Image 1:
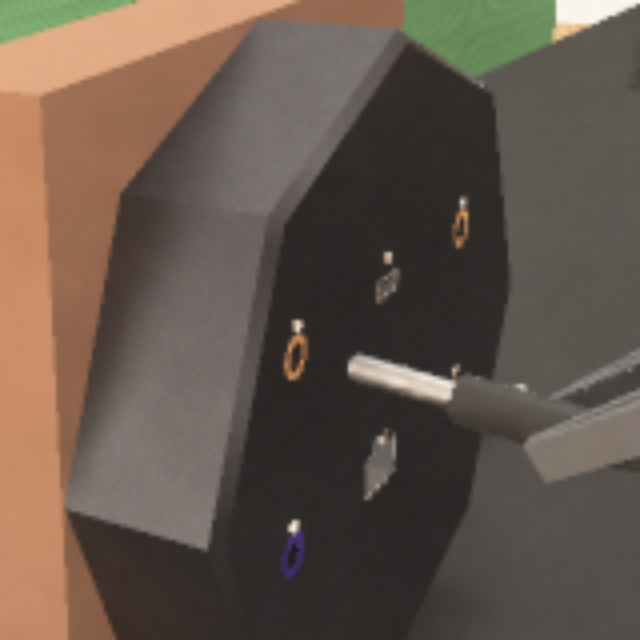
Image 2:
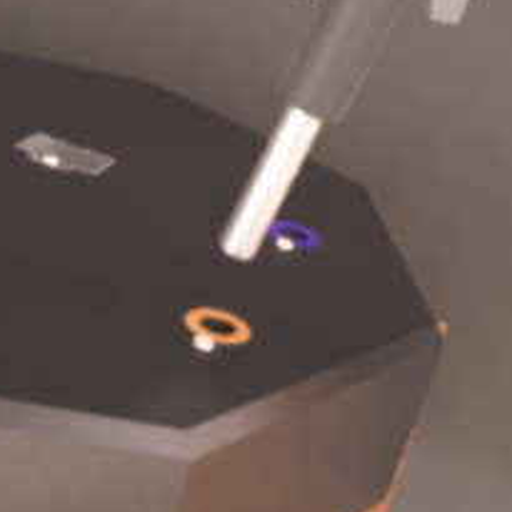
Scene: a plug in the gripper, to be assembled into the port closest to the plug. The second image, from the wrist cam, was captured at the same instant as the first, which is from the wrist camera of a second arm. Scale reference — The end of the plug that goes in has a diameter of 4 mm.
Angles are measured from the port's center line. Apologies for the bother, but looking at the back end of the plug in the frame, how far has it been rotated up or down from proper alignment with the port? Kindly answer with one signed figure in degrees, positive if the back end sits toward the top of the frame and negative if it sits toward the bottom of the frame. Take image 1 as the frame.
-5°
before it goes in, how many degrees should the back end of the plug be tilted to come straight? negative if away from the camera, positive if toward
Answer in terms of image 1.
-9°
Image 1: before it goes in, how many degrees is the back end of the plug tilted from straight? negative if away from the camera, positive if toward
+9°
